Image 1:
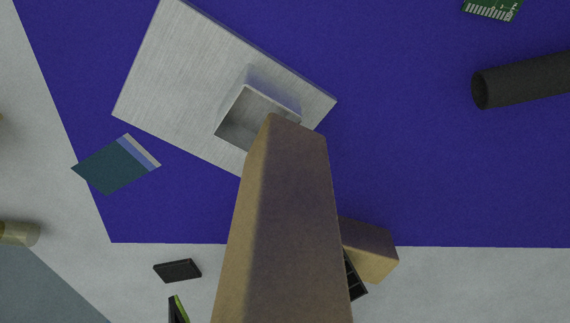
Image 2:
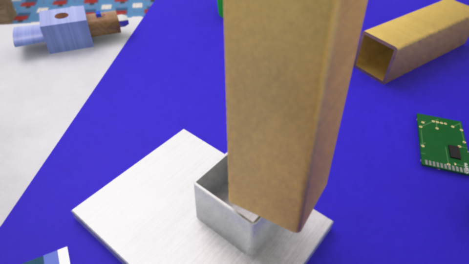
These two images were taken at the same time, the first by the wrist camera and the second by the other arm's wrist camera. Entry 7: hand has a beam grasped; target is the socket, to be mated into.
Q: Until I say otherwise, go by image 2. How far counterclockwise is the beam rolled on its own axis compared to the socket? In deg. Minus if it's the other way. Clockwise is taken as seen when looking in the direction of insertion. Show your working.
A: Across its tip, its midline runs from (245, 176) to (314, 205)
Matched to the socket, that would run from (248, 173) to (312, 209)
So it's rolled about 8° counterclockwise
So: 8

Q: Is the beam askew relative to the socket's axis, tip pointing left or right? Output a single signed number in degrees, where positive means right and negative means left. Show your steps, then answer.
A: Tip at (278, 190)
50 mm back along its center line: (290, 80)
If it were straight, that would be at (297, 87)
The difference has a component of 7.1 px left
At about 3.33 px/mm, that's 7.1 / 3.33 = 2.1 mm
Its back end leans asin(2.1 / 50) = 2° that way, so its tip points right
So: 2

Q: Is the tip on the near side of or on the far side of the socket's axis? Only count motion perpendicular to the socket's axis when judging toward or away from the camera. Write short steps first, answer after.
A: Image 2: tip at (278, 190), socket at (245, 178)
Image 1: tip at (284, 148), socket at (256, 127)
Let g be the gap along the axis, d the offset away from image 2's camera, and s the offset to the right in image 2
s ≈ 13.9 mm
In image 2 it looks -3.6 mm out along the axis: 0.64 g + 0.77 d - 0.05 s = -3.6
In image 1 it looks 9.1 mm out along the axis: 0.53 g - 0.85 d - 0.06 s = 9.1
Solving: g = 5.4 mm, d = -8.3 mm
So: Near side

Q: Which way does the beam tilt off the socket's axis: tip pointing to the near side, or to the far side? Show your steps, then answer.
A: If it were straight, the beam would be seen about 39° from end-on
It's seen about 42° from end-on
Its back end leans 42 - 39 = 3° to the far side, so its tip points to the near side
So: Near side
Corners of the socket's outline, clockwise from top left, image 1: (244, 86), (300, 119), (266, 162), (213, 134)
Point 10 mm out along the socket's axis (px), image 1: (255, 138)
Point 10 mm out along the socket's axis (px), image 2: (247, 163)
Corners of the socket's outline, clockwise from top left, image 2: (195, 182), (240, 143), (295, 175), (253, 222)
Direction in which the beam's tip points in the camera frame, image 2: [0.01, 0.77, 0.64]
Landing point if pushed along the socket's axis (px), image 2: (277, 198)
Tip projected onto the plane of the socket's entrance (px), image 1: (284, 142)

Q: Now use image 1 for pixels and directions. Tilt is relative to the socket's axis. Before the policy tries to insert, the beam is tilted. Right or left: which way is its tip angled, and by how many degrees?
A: Right, 2 degrees

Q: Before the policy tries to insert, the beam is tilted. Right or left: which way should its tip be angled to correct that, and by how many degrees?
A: Left, 2 degrees
